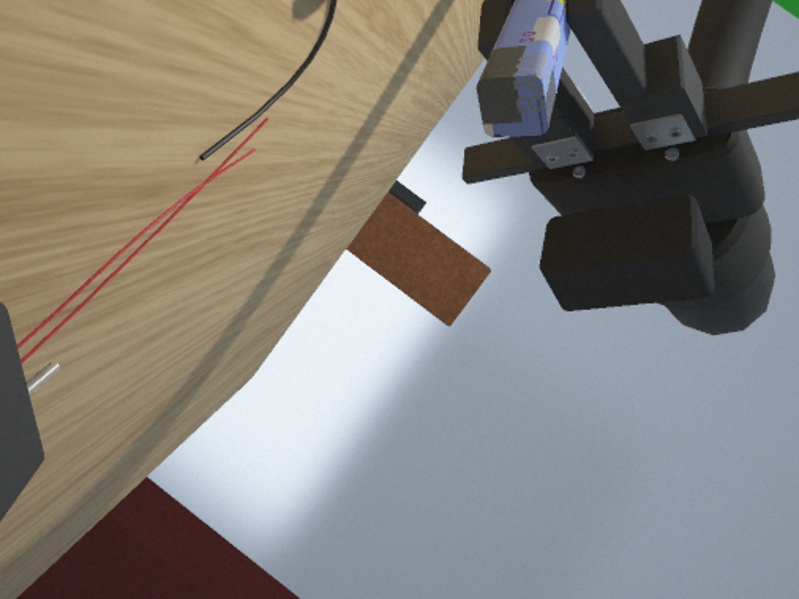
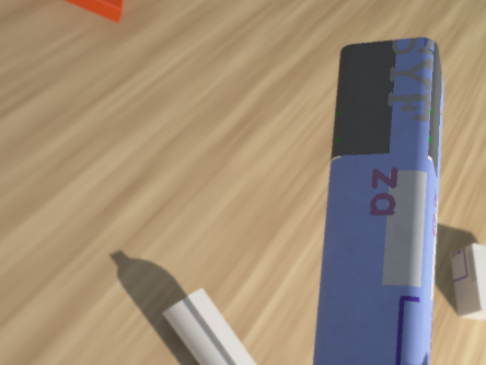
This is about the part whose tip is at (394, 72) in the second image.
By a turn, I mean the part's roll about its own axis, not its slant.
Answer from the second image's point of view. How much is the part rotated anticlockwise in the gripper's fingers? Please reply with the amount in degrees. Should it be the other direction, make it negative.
14
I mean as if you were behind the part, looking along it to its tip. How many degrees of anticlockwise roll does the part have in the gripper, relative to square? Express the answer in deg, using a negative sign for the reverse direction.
14
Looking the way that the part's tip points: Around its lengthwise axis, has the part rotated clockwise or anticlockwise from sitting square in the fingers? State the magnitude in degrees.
anticlockwise, 14°
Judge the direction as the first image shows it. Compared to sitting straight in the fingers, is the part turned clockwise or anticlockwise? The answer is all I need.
clockwise
